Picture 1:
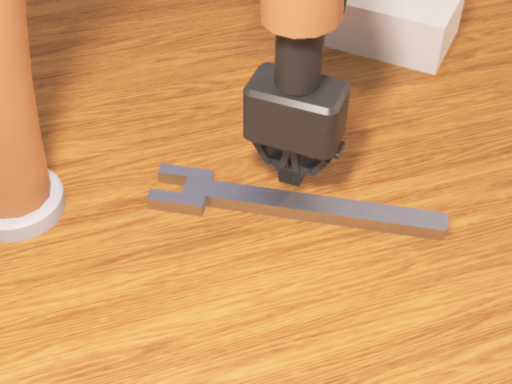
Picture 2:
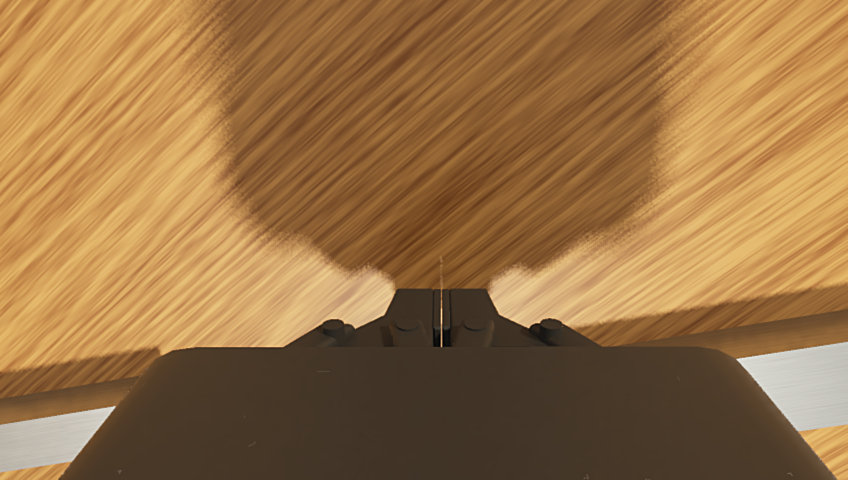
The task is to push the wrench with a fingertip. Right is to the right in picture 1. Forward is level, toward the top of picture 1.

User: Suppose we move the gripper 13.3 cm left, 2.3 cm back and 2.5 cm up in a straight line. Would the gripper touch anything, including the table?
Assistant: No
